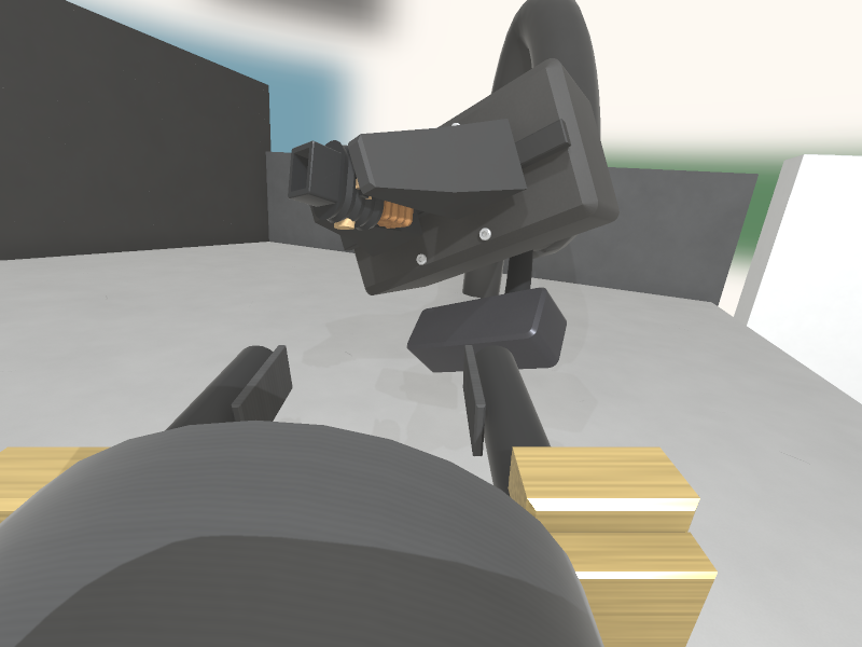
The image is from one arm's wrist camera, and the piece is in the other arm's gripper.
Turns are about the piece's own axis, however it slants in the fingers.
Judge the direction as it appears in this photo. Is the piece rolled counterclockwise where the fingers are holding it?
No
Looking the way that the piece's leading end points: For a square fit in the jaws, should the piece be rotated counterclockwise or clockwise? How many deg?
18° clockwise
